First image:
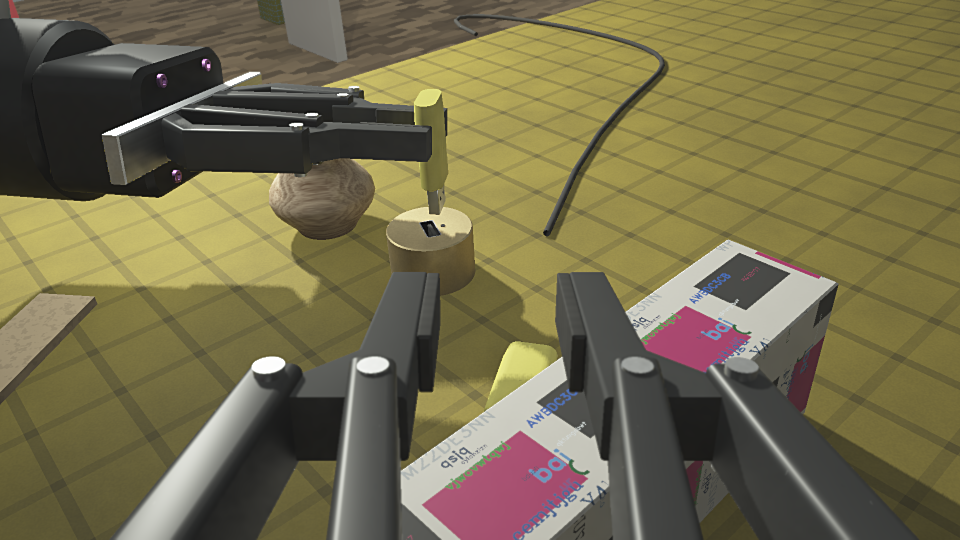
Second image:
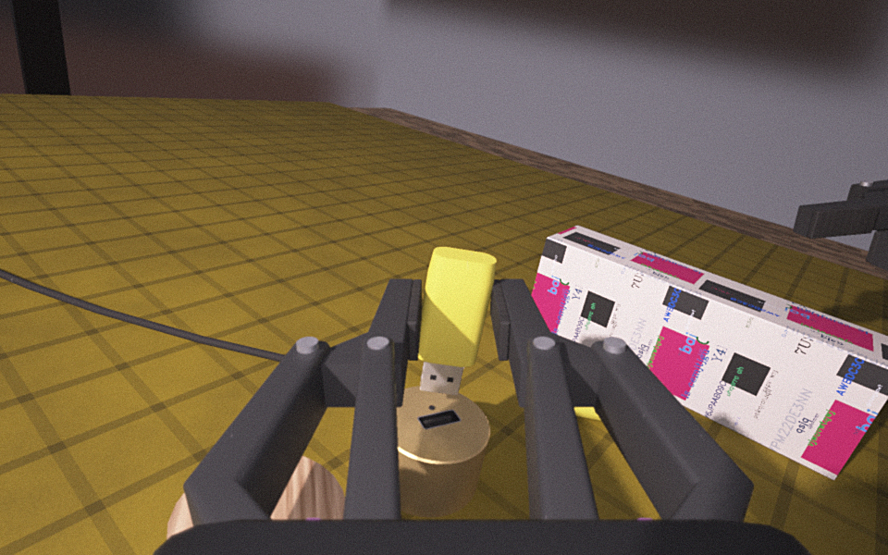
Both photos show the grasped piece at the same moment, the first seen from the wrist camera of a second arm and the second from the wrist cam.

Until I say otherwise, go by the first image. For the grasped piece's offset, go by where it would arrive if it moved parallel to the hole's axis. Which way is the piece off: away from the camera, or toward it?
away
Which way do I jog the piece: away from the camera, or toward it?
toward
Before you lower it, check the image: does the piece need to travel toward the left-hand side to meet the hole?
Yes
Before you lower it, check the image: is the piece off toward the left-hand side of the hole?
No
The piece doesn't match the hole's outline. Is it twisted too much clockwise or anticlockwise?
clockwise
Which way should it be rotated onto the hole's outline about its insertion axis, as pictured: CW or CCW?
CCW
